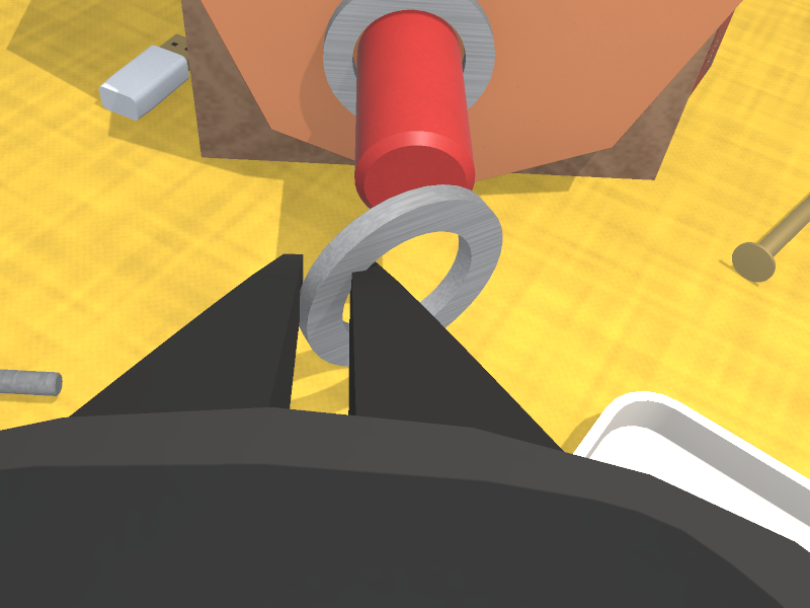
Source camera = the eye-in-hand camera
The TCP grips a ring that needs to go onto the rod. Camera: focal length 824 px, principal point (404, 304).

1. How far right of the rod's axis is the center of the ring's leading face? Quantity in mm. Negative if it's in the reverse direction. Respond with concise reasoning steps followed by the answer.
Leading end at (396, 272), rod at (415, 186)
Gap along the axis ≈ 25.2 mm
Pushed straight on, it lands at (394, 183)
Its miss has a component of 20.6 px left
Scale that way ≈ 4.76 px/mm
Offset = 20.6 / 4.76 = 4.3 mm
Answer: -4.3
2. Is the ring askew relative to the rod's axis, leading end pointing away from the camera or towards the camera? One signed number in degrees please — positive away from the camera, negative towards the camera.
-4
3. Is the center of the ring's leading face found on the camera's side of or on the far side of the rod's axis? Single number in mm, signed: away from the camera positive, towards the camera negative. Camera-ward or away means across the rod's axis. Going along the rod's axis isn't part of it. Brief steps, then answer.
Leading end at (396, 272), rod at (415, 186)
Gap along the axis ≈ 25.2 mm
Pushed straight on, it lands at (394, 183)
Its miss has a component of 3.0 px towards the camera
Scale that way ≈ 3.6 px/mm
Offset = 3.0 / 3.6 = 0.8 mm
Answer: -0.8
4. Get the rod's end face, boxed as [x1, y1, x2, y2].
[364, 145, 466, 222]
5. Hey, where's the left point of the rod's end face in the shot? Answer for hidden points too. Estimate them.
(364, 188)
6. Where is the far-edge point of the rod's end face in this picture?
(416, 223)
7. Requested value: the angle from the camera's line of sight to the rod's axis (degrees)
42 degrees
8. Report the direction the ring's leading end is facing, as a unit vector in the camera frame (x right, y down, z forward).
[-0.51, -0.69, 0.52]
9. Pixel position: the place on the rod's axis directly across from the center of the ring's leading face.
(419, 274)
